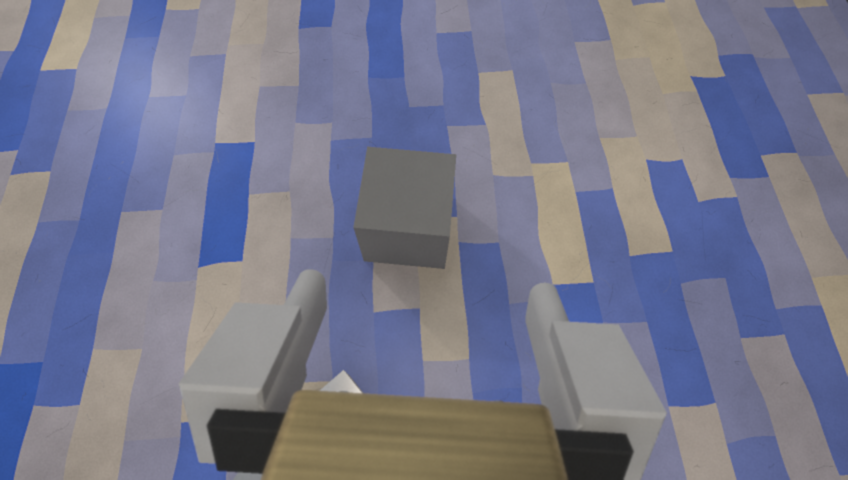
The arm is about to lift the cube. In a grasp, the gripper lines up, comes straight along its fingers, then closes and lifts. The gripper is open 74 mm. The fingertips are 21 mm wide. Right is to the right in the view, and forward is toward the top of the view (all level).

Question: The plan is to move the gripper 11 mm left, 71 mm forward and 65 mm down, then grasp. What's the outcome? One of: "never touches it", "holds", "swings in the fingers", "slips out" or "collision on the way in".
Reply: holds

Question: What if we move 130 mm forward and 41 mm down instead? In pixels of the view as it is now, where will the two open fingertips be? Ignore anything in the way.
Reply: (358, 89) and (491, 96)

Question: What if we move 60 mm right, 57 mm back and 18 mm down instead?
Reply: (490, 462) and (699, 475)

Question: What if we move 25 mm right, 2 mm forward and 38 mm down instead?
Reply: (398, 313) and (564, 322)

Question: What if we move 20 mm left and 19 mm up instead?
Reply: (256, 277) and (480, 289)
